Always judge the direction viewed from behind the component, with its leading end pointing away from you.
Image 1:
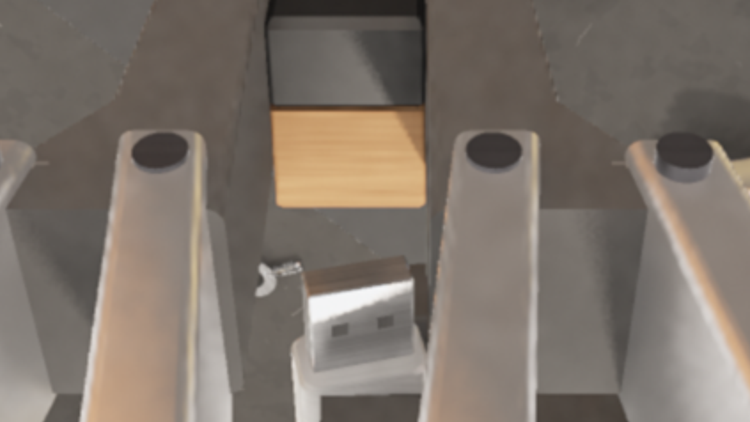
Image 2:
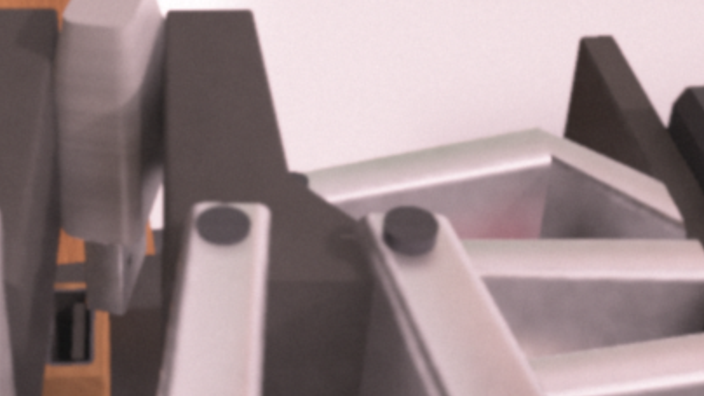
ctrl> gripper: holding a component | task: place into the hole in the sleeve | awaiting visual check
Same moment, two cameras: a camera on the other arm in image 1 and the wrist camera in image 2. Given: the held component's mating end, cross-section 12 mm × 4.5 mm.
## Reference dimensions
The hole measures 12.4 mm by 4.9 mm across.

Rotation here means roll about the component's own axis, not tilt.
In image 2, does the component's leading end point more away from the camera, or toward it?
away

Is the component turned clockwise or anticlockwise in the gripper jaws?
clockwise
